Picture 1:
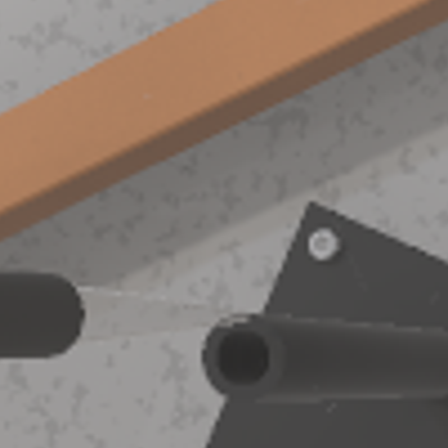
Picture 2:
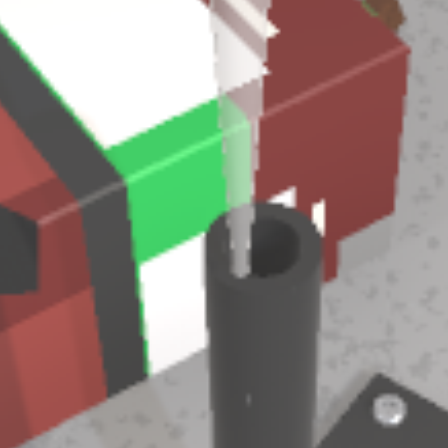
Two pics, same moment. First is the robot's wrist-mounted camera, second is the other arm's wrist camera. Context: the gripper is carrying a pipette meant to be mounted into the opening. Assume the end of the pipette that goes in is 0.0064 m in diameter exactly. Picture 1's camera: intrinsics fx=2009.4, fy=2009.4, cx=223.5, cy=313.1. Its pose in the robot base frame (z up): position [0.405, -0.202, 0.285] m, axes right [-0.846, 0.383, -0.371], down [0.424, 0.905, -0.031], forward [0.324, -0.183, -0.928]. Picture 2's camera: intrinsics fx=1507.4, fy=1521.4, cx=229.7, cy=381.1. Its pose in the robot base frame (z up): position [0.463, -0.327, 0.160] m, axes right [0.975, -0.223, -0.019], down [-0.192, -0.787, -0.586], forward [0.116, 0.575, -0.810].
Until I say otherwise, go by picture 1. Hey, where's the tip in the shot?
x=244, y=316
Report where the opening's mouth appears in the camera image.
x=243, y=357
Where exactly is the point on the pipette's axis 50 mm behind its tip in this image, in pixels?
x=55, y=315
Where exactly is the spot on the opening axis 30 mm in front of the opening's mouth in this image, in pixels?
x=141, y=354
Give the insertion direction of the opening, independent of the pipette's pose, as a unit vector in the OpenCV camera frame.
[0.37, 0.03, 0.93]
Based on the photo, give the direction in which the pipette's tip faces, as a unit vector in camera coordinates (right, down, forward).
[0.38, 0.00, 0.93]
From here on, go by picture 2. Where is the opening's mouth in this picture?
x=262, y=246
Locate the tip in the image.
x=240, y=271
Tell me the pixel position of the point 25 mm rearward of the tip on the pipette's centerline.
x=239, y=41
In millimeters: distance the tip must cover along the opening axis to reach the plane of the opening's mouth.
2.1 mm
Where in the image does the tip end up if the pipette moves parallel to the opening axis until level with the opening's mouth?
x=240, y=287
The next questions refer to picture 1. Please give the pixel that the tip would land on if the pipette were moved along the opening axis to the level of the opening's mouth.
x=250, y=317
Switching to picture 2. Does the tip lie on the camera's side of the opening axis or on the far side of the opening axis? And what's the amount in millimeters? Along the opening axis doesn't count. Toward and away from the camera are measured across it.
Camera's side, 4.6 mm
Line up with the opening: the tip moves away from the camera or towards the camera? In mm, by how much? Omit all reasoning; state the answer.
Away, 4.6 mm
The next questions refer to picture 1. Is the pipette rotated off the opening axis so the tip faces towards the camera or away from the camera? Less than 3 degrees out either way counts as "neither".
neither
